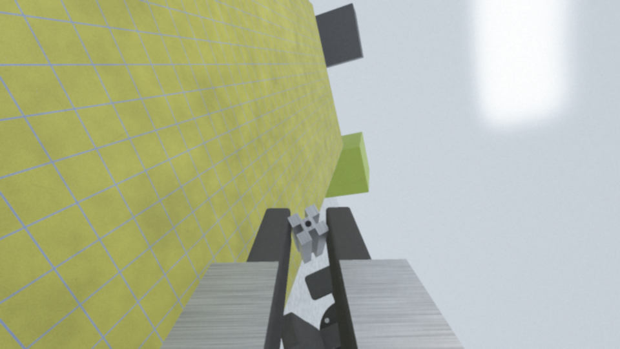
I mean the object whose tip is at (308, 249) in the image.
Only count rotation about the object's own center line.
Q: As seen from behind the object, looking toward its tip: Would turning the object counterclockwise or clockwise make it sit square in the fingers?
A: clockwise
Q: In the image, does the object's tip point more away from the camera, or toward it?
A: away
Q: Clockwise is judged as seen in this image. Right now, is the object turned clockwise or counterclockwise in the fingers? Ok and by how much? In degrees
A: 27.5° counterclockwise
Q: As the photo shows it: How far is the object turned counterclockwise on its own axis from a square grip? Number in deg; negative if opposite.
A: 27.5
